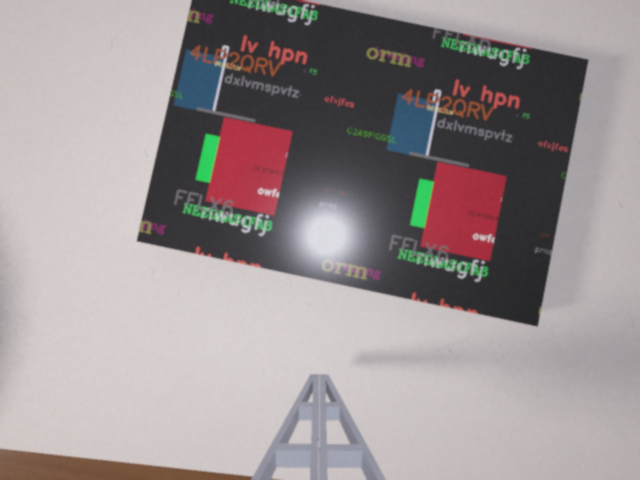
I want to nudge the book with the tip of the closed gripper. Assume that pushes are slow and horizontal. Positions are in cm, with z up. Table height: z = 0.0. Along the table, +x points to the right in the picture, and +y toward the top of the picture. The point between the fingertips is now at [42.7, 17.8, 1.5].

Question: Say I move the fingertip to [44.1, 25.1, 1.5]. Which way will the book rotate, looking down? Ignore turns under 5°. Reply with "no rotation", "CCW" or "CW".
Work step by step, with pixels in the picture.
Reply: The push goes from [319, 379] to [350, 219].
In the picture, it goes mostly up.
The center of mass is at [361, 156].
The push's line passes through the center of mass.
Pushing up, through the center of mass, slides it with almost no turn.
Answer: no rotation
